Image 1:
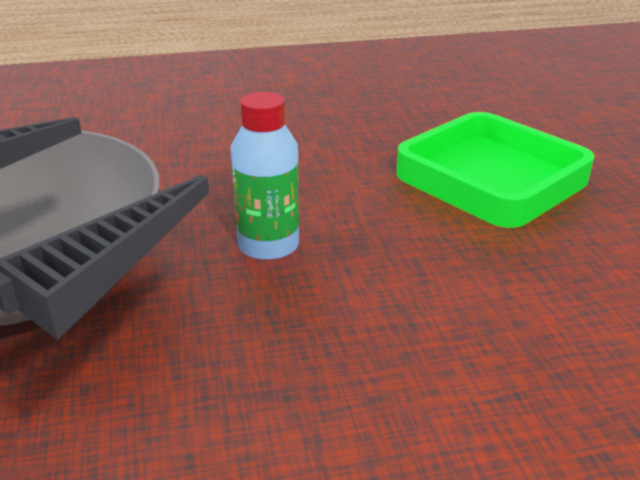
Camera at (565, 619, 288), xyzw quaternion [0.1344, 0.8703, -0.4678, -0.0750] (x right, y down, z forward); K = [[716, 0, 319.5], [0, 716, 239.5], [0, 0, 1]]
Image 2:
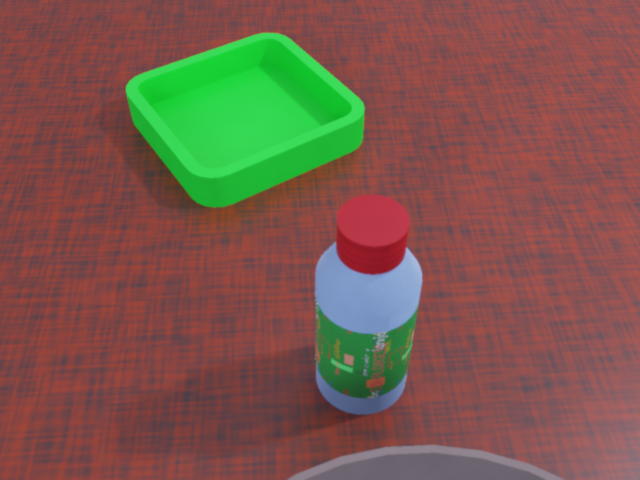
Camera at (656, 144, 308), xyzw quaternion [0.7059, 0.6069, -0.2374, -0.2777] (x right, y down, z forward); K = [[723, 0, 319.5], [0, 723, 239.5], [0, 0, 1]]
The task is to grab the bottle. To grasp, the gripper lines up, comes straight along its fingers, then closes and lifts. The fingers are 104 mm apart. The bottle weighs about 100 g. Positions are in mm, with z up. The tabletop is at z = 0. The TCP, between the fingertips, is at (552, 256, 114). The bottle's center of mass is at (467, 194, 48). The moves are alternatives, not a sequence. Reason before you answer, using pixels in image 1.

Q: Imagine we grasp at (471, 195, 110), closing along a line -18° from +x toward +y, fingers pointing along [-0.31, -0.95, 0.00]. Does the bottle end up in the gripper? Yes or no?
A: Open fingertips: (175, 99) and (338, 100)
Their height above the table: 110 mm
Way in: clear.
The fingers overlap it by 12 mm from their tips.
Width at the pads: 27 mm
Once gripped, the pads press on it about 5° from head-on.
Weight: about 100 g
Center of mass: (265, 184)
The pads can hold that.
Answer: Yes

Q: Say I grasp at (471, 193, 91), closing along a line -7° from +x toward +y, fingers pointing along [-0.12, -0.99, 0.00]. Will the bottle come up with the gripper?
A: Open fingertips: (177, 132) and (334, 120)
Their height above the table: 91 mm
Way in: clear.
The fingers overlap it by 18 mm from their tips.
Width at the pads: 33 mm
Once gripped, the pads press on it about 30° from head-on.
Weight: about 100 g
Center of mass: (265, 184)
The pads can hold that.
Answer: Yes.
